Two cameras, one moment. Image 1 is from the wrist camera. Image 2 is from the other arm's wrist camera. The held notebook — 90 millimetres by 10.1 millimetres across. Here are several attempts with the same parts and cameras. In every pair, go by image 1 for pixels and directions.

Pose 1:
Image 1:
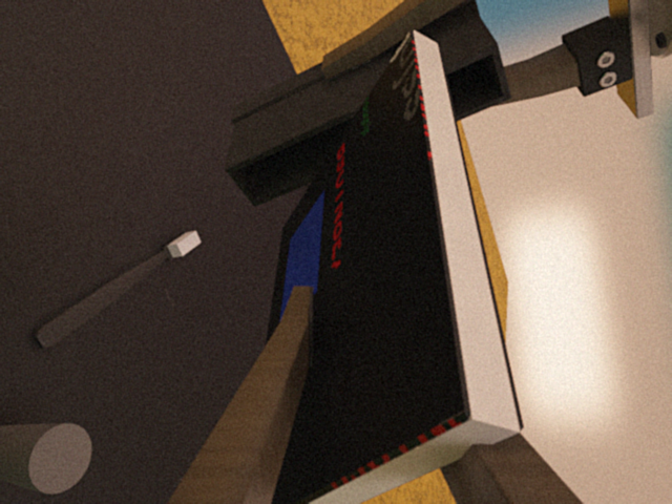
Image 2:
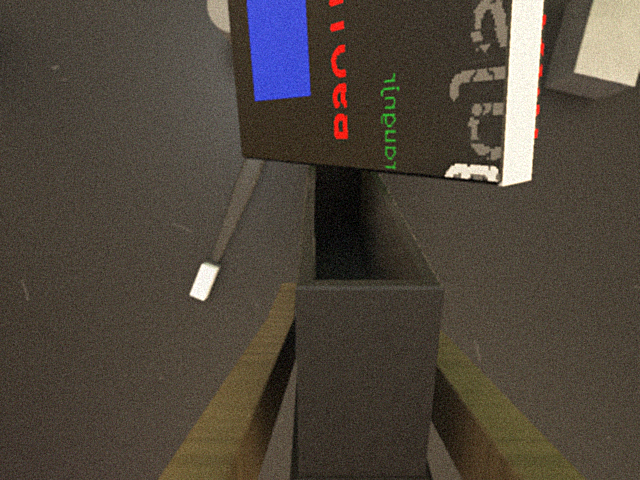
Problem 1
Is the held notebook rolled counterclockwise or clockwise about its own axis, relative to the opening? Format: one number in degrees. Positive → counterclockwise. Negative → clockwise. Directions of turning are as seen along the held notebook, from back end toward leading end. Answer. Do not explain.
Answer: +36
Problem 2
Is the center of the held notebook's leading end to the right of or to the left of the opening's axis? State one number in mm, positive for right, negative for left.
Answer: -4.9
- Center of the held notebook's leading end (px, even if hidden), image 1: (347, 151)
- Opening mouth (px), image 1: (360, 136)
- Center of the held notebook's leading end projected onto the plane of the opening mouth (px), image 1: (347, 142)

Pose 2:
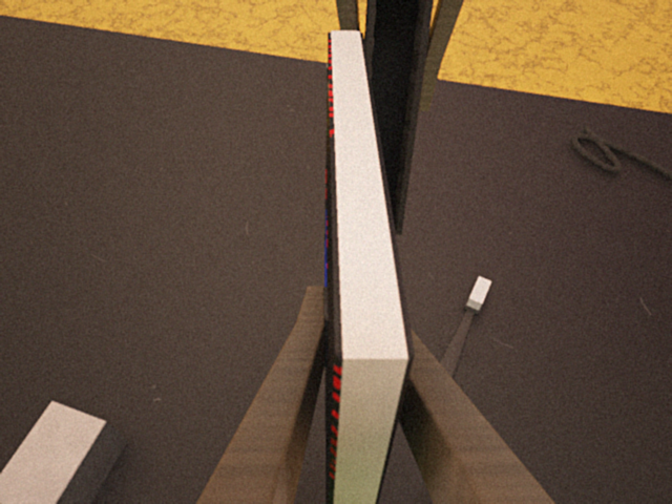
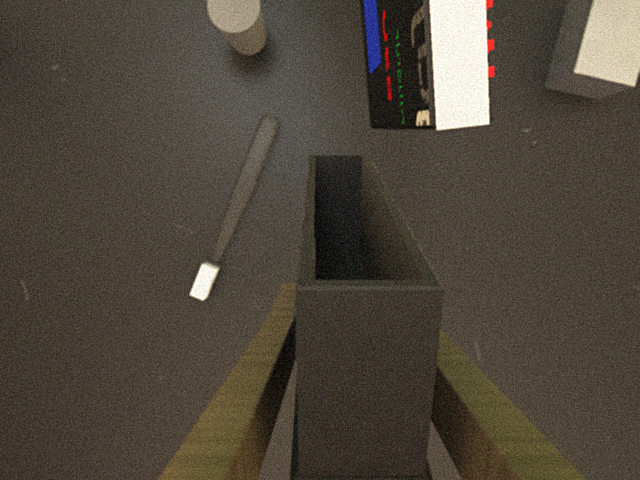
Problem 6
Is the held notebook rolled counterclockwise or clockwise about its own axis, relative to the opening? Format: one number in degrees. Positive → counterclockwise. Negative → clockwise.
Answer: 0
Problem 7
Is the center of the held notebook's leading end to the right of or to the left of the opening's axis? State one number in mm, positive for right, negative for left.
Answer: -15.5
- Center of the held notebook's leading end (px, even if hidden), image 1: (340, 163)
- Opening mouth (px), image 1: (389, 118)
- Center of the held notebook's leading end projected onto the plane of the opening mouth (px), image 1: (343, 147)

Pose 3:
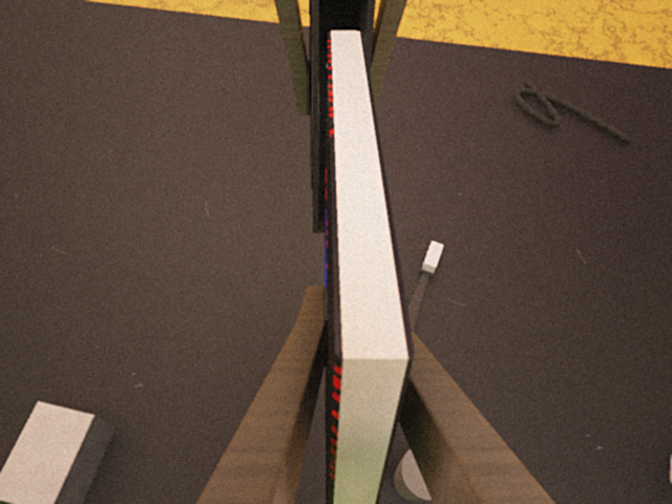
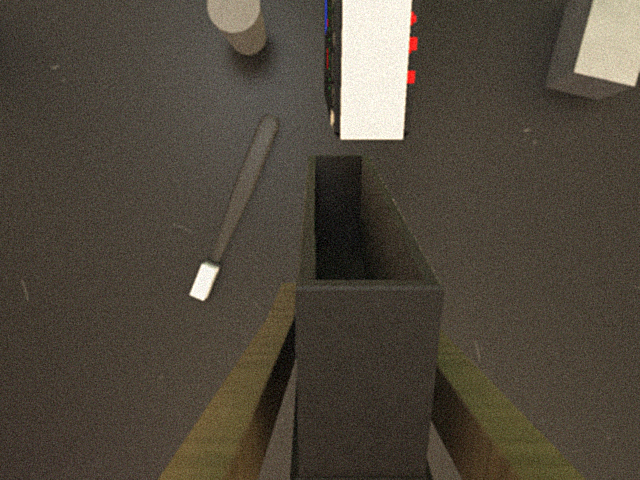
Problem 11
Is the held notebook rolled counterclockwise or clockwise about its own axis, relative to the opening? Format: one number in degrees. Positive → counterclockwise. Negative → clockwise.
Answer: 0
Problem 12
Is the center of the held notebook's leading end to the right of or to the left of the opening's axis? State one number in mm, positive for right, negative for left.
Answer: 0.0
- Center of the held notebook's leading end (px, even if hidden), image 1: (340, 163)
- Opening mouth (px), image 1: (338, 135)
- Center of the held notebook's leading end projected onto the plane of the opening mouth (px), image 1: (338, 135)
